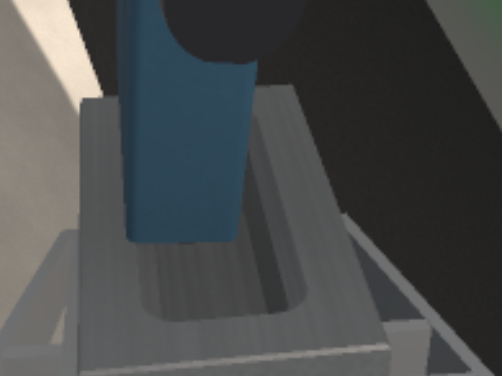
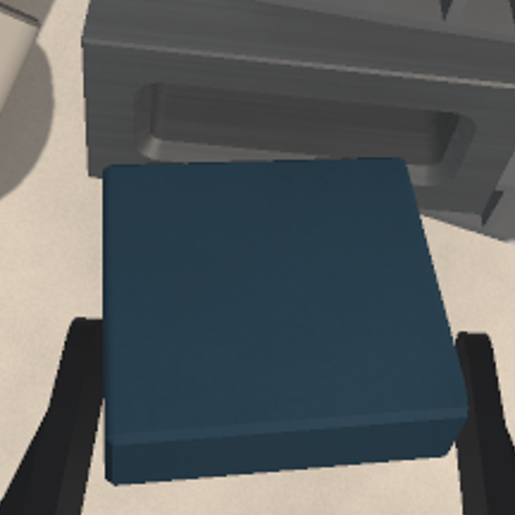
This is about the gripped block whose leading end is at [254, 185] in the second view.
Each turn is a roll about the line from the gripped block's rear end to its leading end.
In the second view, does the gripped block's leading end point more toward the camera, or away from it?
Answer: Away
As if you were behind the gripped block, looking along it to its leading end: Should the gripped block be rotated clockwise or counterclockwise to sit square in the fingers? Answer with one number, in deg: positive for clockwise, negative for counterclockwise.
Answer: -5.5
